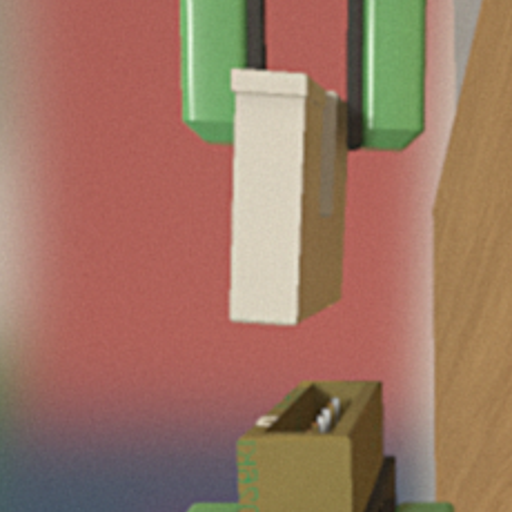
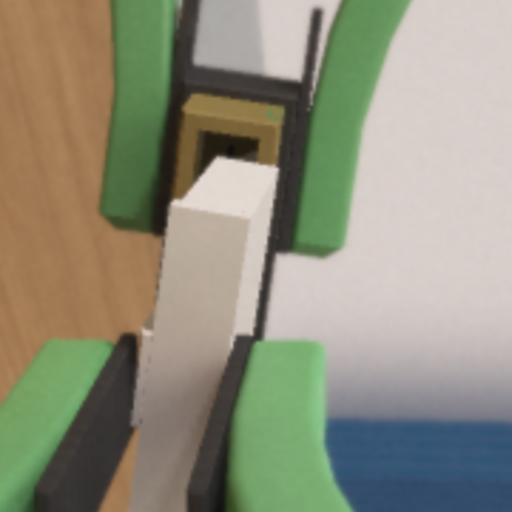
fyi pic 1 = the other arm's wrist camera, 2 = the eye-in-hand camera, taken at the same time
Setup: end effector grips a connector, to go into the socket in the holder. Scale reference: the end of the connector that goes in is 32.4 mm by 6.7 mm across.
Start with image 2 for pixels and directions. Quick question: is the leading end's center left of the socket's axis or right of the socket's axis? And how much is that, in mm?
Right, 2.9 mm
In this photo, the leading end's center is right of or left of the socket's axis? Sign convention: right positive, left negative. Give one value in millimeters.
2.9
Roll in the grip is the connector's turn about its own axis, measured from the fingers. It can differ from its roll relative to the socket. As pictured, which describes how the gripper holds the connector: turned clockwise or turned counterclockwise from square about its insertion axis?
It's held turned clockwise from square.
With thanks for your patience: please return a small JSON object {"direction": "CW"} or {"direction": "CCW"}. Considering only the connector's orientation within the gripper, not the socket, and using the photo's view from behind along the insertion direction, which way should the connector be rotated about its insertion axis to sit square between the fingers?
{"direction": "CCW"}
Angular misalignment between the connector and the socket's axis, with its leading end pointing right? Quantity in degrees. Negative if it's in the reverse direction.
4
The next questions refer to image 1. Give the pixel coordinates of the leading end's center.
(293, 310)
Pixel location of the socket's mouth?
(321, 404)
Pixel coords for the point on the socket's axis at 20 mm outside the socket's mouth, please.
(315, 235)
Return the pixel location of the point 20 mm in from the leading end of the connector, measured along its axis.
(299, 135)
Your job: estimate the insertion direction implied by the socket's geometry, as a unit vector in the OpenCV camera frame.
[0.00, 0.99, 0.16]
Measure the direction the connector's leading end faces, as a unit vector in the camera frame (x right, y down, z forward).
[-0.07, 0.99, 0.16]
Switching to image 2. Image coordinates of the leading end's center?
(227, 302)
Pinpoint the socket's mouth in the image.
(211, 268)
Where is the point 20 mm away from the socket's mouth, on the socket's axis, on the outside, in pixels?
(191, 326)
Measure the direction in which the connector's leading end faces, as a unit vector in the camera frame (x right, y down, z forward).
[0.03, -0.22, 0.97]
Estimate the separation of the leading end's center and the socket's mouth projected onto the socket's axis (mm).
11.3 mm
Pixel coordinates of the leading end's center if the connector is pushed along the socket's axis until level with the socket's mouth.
(235, 271)
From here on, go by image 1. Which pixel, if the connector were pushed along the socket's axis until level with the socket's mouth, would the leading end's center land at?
(296, 404)
